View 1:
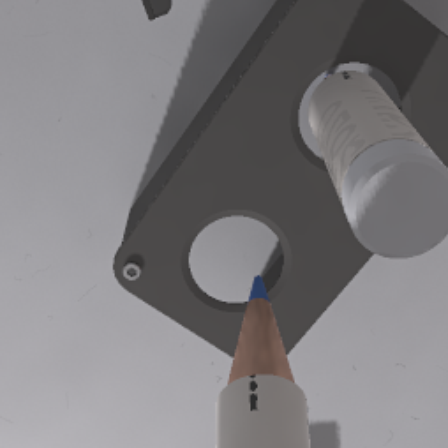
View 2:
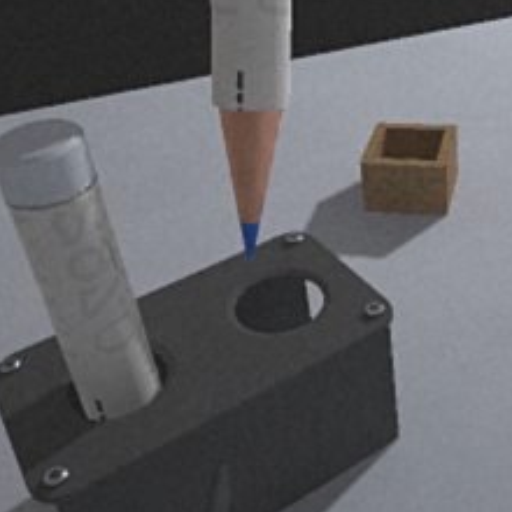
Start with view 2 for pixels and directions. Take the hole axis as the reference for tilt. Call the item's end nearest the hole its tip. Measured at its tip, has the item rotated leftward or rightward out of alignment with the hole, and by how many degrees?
Leftward, 10°
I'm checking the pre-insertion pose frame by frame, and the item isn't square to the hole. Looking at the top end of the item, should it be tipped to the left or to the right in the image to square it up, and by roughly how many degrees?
To the left, about 10°
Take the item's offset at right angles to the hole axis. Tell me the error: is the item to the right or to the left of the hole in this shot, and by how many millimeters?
To the left, 4.8 millimeters
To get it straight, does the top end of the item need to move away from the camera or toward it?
Toward
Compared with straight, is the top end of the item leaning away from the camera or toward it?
Away
